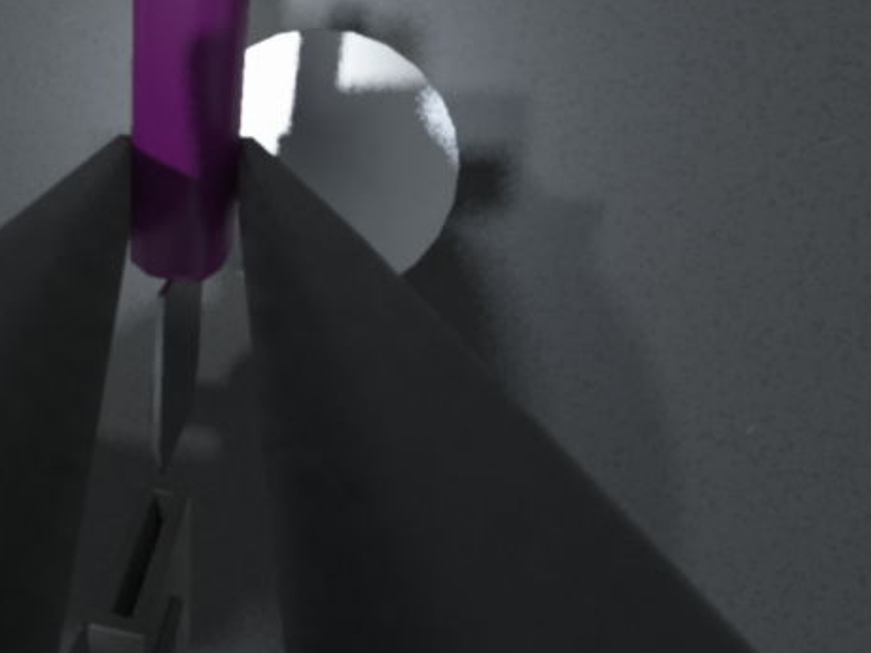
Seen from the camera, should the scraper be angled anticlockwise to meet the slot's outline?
Yes
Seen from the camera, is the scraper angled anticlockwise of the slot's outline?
No
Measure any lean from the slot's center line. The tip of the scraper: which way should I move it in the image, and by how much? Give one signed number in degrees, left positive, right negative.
-2°
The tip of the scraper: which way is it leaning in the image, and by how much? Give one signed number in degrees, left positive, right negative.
2°
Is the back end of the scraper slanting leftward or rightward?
It slants rightward.
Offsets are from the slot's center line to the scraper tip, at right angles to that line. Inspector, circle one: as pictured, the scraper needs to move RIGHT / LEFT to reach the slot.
Left
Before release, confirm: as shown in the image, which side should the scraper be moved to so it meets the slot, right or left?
Left
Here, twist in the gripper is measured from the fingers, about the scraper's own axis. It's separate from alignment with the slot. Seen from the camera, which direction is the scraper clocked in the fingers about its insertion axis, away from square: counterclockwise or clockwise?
clockwise
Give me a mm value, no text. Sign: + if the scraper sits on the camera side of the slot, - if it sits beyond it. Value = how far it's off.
-5.4
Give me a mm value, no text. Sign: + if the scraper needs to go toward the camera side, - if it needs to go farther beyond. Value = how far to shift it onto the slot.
5.4
